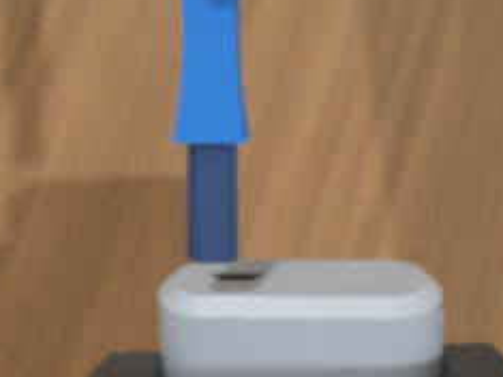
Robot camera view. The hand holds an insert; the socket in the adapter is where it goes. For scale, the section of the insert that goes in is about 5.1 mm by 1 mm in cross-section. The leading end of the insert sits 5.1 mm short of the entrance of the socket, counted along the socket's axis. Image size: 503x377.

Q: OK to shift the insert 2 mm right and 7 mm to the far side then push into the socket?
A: No. Swing the insert's rear end 10° to the near side, pivoting on its tip. Then make that move, and guide it straight in.
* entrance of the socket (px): [236, 276]
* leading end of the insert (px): [211, 261]
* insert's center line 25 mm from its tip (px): [211, 11]
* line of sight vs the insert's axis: 73°
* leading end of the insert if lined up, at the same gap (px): [235, 231]
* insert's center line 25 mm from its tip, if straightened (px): [202, 18]
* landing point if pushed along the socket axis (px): [213, 309]
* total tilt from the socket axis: 10°
